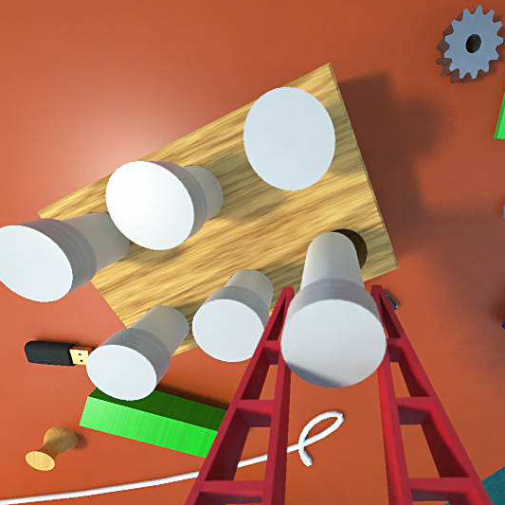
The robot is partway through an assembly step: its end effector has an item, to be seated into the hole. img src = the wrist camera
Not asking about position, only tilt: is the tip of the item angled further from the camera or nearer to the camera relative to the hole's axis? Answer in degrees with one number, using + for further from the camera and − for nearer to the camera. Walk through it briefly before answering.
If it were straight, the item would be seen about 16° from end-on
It's seen about 18° from end-on
Its back end leans 18 - 16 = 2° further from the camera, so its tip points nearer to the camera
Final answer: -2
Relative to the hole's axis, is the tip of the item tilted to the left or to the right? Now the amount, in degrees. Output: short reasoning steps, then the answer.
Tip at (331, 255)
50 mm back along its center line: (332, 302)
If it were straight, that would be at (334, 296)
The difference has a component of 3.0 px to the left
At about 2.94 px/mm, that's 3.0 / 2.94 = 1.0 mm
Its back end leans asin(1.0 / 50) = 1° that way, so its tip points to the right
Final answer: Right, 1°
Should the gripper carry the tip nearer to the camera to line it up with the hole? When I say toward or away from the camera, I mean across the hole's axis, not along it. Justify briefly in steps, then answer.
Tip at (331, 255), hole at (342, 253)
Gap along the axis ≈ 4.4 mm
Pushed straight in, it lands at (331, 253)
Its miss has a component of 1.8 px nearer to the camera
Scale that way ≈ 2.01 px/mm
Offset = 1.8 / 2.01 = 0.9 mm
Final answer: No
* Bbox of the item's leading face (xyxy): [309, 233, 353, 276]
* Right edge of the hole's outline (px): (367, 250)
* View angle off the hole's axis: 16°
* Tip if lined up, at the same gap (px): (343, 256)
